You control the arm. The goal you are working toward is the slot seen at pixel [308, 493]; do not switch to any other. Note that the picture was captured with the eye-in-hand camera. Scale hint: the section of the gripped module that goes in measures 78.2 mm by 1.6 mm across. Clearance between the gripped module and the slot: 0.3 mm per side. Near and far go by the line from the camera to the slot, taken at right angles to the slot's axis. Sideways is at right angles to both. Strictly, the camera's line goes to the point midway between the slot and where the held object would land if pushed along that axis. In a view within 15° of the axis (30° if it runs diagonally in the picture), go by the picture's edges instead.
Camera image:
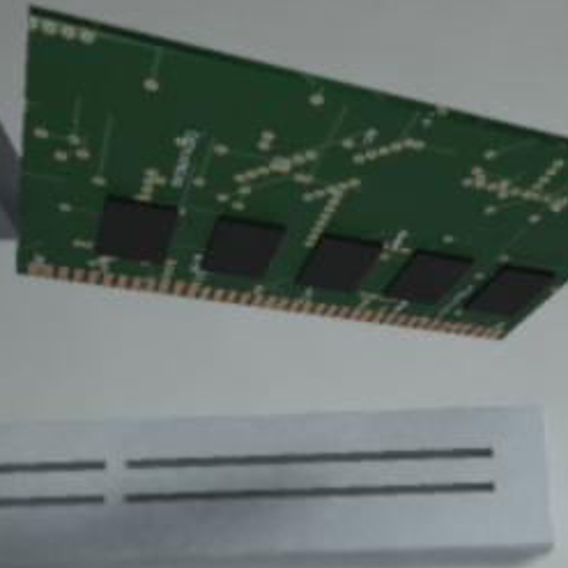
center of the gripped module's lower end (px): (284, 306)
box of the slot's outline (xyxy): [128, 482, 488, 503]
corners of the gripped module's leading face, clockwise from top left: (29, 266), (491, 331), (491, 339), (28, 276)
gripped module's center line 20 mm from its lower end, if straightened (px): (263, 240)
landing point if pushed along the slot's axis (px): (319, 419)
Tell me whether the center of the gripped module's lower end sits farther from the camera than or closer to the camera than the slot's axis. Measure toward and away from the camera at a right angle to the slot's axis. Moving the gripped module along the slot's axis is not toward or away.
farther
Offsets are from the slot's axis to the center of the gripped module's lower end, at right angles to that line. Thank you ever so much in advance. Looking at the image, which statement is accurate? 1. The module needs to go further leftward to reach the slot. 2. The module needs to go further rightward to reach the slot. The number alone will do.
1
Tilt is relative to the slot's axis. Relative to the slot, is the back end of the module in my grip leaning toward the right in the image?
Yes
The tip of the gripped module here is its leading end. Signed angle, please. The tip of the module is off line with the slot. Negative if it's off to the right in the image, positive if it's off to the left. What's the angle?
24.0°
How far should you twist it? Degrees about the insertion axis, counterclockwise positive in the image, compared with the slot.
-1.9
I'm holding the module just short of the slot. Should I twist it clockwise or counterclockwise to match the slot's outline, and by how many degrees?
Clockwise, 1.9 degrees.
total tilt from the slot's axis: 24.7 degrees
